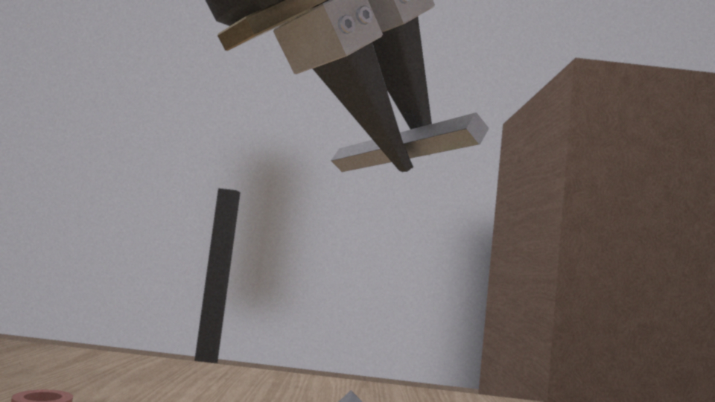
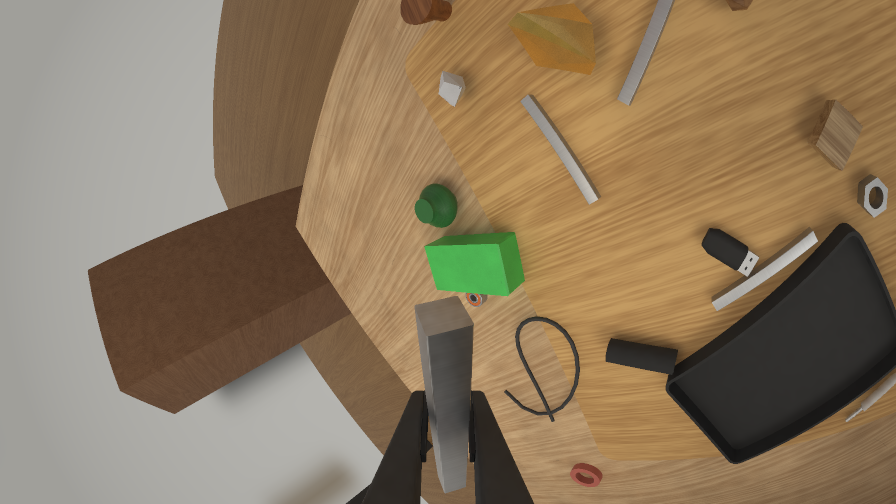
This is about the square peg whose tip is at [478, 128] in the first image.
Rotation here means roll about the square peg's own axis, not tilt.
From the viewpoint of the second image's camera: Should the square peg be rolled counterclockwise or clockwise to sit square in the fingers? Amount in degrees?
Clockwise, 19°
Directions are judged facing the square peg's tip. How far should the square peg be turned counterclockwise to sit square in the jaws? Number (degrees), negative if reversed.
-19
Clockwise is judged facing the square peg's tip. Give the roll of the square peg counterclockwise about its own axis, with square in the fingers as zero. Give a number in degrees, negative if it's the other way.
19
